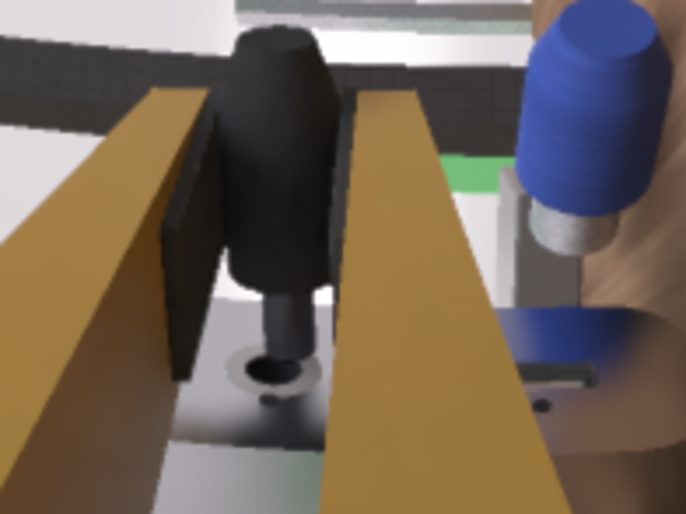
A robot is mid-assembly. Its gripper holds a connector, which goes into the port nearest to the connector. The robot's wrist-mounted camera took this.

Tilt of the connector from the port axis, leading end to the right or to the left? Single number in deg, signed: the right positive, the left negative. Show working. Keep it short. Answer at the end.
Leading end at (290, 353)
30 mm back along its center line: (279, 104)
If it were straight, that would be at (293, 111)
The difference has a component of 14.4 px to the left
At about 10.22 px/mm, that's 14.4 / 10.22 = 1.4 mm
Its tail end leans asin(1.4 / 30) = 3° that way, so its leading end points to the right
Final answer: 3
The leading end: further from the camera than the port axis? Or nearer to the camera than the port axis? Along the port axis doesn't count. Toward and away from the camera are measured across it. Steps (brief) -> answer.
Leading end at (290, 353), port at (273, 369)
Gap along the axis ≈ 1.2 mm
Pushed straight in, it lands at (290, 362)
Its miss has a component of 7.7 px further from the camera
Scale that way ≈ 5.26 px/mm
Offset = 7.7 / 5.26 = 1.5 mm
Final answer: further
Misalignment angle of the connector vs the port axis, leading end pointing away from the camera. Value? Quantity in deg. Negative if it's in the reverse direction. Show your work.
Leading end at (290, 353)
30 mm back along its center line: (279, 104)
If it were straight, that would be at (293, 111)
The difference has a component of 7.0 px further from the camera
At about 4.2 px/mm, that's 7.0 / 4.2 = 1.7 mm
Its tail end leans asin(1.7 / 30) = 3° that way, so its leading end points nearer to the camera
Final answer: -3
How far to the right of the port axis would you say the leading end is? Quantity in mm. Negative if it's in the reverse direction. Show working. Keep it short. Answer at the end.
Leading end at (290, 353), port at (273, 369)
Gap along the axis ≈ 1.2 mm
Pushed straight in, it lands at (290, 362)
Its miss has a component of 17.5 px to the right
Scale that way ≈ 9.58 px/mm
Offset = 17.5 / 9.58 = 1.8 mm
Final answer: 1.8
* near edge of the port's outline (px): (273, 386)
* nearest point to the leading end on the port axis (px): (273, 361)
